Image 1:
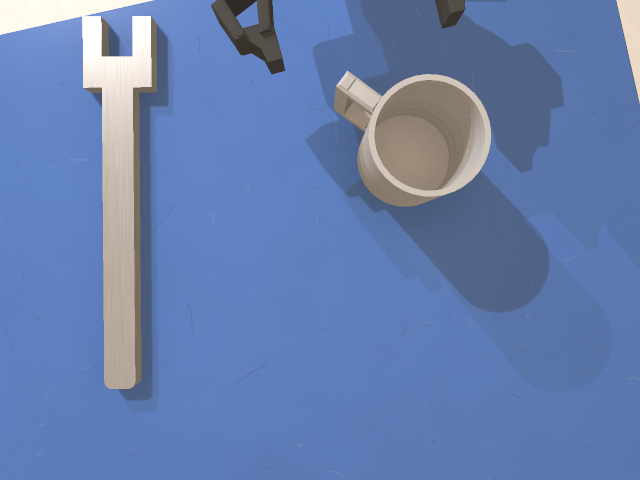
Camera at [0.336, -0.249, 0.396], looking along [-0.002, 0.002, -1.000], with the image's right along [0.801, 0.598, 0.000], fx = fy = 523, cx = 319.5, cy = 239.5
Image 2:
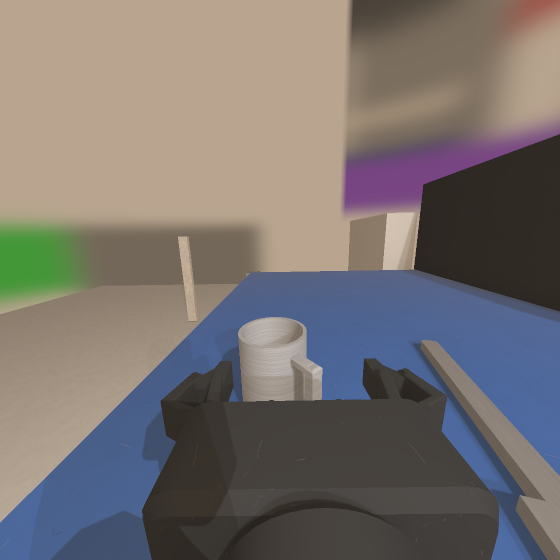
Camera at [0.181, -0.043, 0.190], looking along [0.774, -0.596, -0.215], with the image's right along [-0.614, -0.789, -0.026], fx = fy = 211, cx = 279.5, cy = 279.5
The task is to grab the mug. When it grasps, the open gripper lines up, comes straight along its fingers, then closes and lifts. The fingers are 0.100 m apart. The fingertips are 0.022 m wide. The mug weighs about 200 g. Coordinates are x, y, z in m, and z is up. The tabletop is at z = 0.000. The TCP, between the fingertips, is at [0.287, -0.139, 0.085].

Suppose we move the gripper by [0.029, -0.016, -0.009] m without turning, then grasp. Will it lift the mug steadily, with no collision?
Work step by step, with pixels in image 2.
Open fingertips: [234, 359] and [342, 357]
Their height above the table: 0.077 m
Way in: clear.
The fingers overlap it by 0.022 m from their tips.
Width at the pads: 0.021 m
Once gripped, the pads press on it head-on.
Weight: about 200 g
Center of mass: [277, 375]
The pads can hold that.
Answer: Yes

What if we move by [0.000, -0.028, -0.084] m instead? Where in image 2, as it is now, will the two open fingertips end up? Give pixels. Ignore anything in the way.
[267, 440] and [374, 438]

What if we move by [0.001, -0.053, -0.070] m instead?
[286, 413] and [387, 411]
